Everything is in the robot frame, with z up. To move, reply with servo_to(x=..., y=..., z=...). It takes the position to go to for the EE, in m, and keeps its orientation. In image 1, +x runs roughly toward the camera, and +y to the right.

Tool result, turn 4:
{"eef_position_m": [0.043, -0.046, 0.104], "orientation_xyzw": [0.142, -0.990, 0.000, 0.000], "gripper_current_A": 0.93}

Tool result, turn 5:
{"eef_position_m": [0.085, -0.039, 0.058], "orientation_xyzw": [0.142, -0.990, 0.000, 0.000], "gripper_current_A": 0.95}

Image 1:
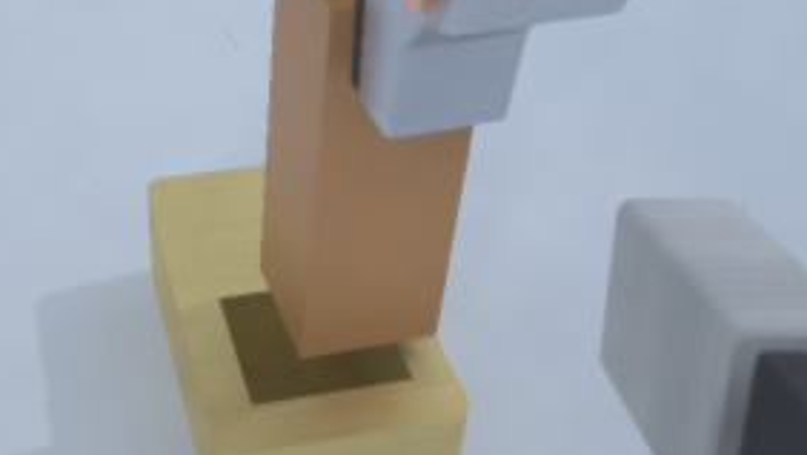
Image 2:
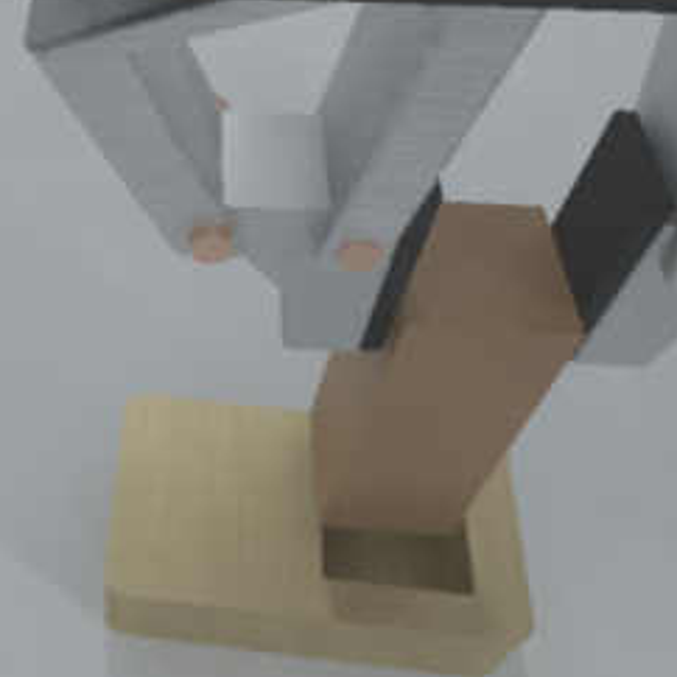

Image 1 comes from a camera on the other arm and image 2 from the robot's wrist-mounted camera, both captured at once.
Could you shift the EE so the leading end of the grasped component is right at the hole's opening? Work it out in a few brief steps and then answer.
Now at [0.085, -0.039, 0.058]
Move by [0.004, -0.005, -0.003]
x: 0.085 + 0.004 = 0.089
y: -0.039 - 0.005 = -0.044
z: 0.058 - 0.003 = 0.055
Final answer: servo_to(x=0.089, y=-0.044, z=0.055)

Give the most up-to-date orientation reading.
[0.142, -0.990, 0.000, 0.000]
